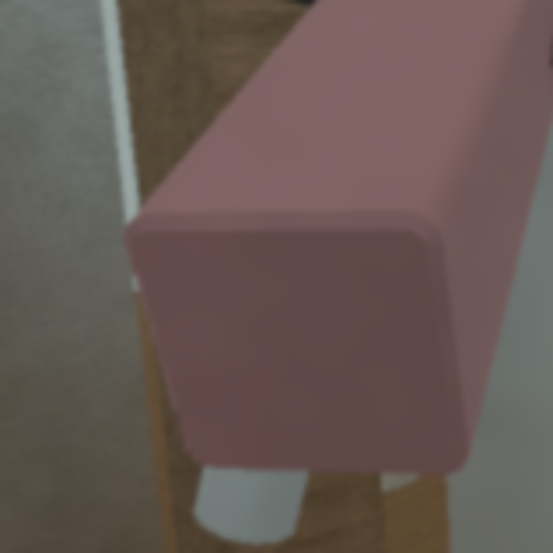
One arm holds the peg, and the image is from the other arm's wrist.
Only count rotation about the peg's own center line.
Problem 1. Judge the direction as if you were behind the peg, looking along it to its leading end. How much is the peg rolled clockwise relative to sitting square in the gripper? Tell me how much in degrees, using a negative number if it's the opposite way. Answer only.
9

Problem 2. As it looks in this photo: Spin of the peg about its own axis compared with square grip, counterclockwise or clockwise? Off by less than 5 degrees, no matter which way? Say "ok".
Counterclockwise

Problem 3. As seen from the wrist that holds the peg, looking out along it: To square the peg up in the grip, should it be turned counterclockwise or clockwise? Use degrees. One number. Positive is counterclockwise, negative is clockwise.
9
